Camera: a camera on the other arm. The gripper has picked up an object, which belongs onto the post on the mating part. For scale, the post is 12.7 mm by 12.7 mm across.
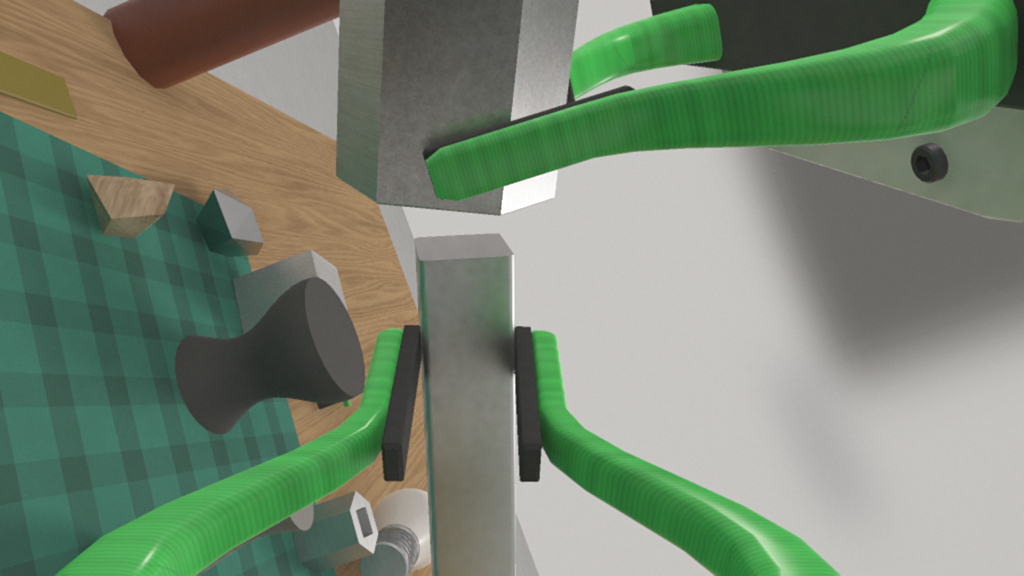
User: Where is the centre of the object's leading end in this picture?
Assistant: [445, 188]

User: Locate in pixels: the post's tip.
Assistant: [462, 246]

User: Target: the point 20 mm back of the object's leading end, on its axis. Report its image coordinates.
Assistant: [457, 33]

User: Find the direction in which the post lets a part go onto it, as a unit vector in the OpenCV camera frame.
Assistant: [0.01, 0.95, 0.31]

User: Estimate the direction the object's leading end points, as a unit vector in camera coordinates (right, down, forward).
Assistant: [-0.10, 0.94, 0.33]

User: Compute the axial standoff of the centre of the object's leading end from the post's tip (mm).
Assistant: 8.2 mm

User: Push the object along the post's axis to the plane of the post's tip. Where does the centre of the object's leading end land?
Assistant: [447, 246]

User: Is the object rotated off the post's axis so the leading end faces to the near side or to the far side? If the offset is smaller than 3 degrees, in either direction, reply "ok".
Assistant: ok

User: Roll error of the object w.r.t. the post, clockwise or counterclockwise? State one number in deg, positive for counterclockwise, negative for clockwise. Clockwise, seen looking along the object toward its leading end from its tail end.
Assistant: 21

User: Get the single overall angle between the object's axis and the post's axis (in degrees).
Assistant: 6 degrees

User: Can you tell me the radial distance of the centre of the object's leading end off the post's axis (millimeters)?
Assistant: 2.0 mm
